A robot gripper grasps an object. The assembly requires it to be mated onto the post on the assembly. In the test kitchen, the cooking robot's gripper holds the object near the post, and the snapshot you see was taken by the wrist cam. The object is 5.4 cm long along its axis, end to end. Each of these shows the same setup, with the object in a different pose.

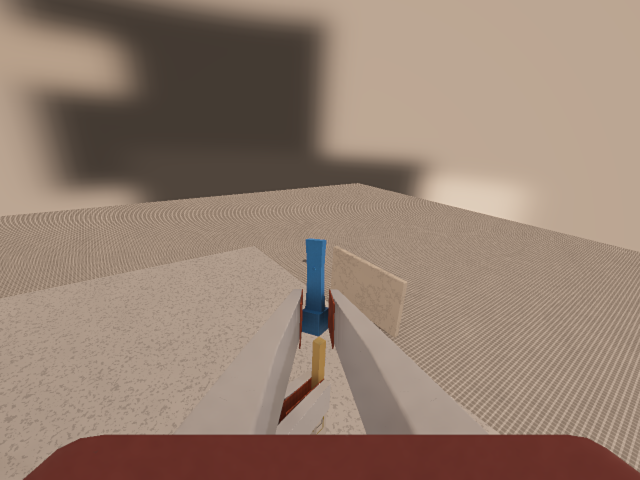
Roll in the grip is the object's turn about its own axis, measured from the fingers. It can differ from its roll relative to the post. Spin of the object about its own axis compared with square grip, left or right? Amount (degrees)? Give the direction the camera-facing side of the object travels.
Left, 30.4 deg

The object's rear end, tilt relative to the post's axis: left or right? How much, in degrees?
Left, 1.6 deg

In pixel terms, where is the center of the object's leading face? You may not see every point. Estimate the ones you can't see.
[315, 330]

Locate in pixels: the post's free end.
[319, 340]

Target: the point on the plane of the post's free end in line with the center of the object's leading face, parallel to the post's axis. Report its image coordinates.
[314, 340]

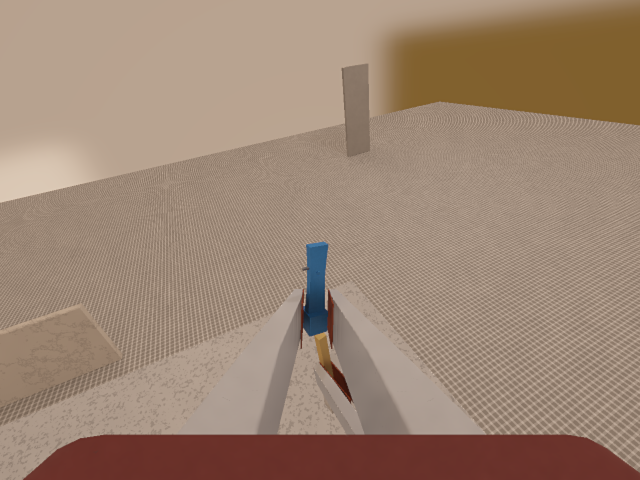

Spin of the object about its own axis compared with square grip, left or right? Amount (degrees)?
Right, 26.3 deg

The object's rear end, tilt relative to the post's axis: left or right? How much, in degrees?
Right, 11.2 deg

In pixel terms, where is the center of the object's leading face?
[314, 328]

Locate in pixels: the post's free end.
[320, 334]

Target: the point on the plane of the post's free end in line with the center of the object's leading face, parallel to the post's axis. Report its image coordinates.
[316, 339]

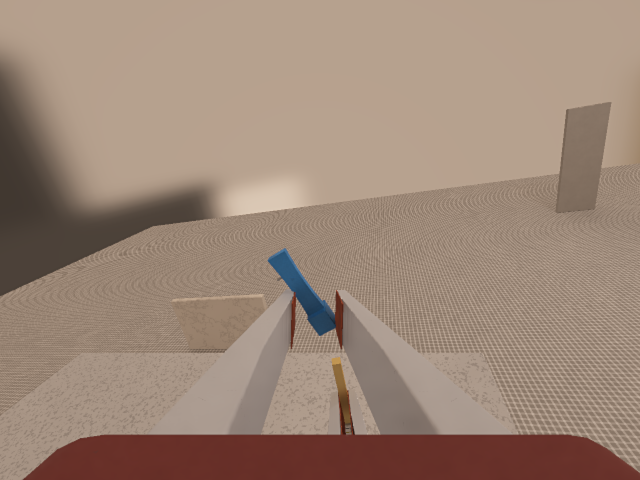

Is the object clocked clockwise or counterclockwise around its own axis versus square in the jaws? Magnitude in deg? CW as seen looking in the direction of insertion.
Clockwise, 0.6 deg

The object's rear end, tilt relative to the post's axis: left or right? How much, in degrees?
Left, 20.3 deg

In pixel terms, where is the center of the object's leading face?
[327, 325]

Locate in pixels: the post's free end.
[336, 360]

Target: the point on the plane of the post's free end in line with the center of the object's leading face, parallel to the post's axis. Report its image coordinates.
[336, 367]

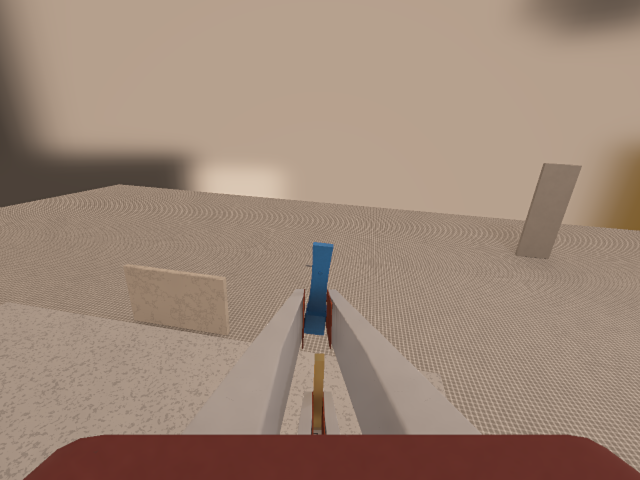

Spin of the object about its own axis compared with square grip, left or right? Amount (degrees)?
Left, 5.0 deg

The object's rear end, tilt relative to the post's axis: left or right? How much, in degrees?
Right, 3.3 deg

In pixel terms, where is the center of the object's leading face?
[314, 328]

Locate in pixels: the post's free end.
[319, 357]

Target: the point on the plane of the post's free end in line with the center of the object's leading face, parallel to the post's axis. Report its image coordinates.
[313, 344]

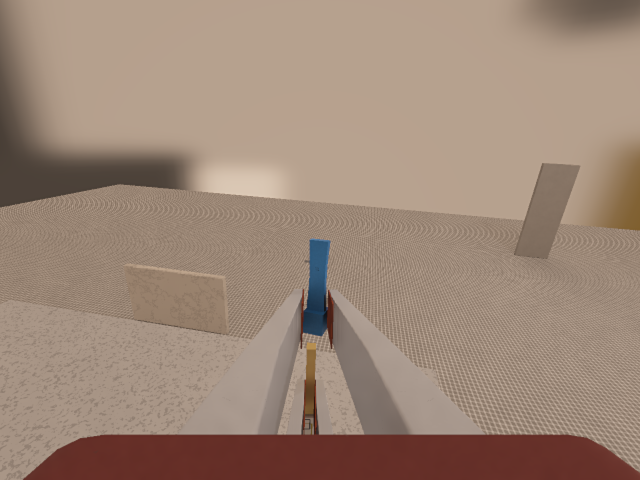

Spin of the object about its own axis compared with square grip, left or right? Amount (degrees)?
Left, 19.6 deg

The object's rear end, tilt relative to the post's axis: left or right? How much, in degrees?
Right, 0.9 deg

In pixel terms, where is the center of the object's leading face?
[315, 330]

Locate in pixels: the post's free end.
[311, 345]

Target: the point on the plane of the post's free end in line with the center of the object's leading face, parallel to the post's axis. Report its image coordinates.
[314, 347]
